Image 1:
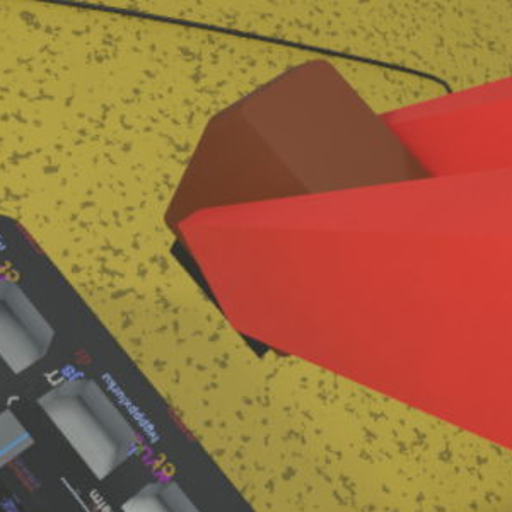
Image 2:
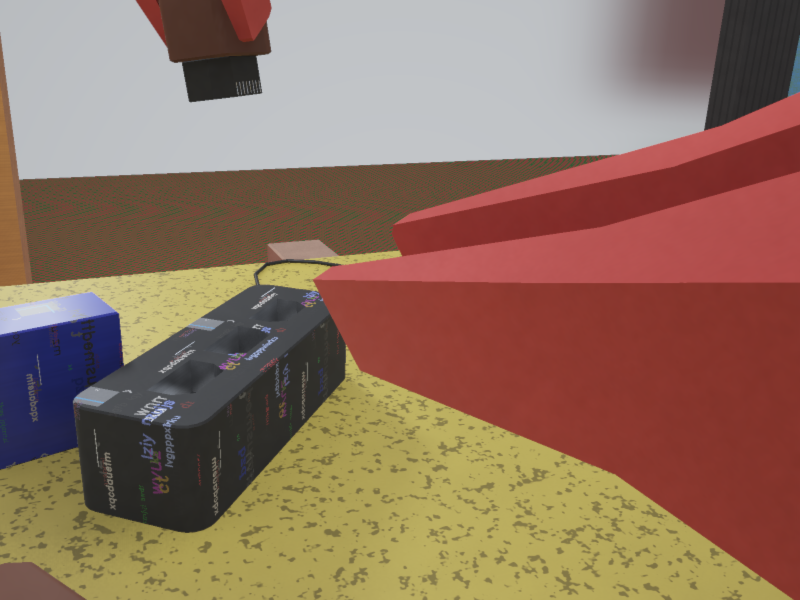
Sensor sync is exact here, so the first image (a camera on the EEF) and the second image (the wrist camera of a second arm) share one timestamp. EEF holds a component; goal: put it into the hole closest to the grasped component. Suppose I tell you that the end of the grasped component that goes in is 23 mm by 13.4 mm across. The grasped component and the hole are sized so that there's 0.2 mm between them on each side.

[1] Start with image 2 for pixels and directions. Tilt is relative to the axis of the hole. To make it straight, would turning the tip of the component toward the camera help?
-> No

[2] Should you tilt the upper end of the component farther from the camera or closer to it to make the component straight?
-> closer

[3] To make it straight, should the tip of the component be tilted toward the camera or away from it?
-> The tip should be tilted 5° away from the camera.

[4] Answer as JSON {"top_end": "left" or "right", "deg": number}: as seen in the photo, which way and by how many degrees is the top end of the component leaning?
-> {"top_end": "left", "deg": 8}

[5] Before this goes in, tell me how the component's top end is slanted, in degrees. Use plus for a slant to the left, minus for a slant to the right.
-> +8°

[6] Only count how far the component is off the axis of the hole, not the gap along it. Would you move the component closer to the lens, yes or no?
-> No

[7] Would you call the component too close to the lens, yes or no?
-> Yes
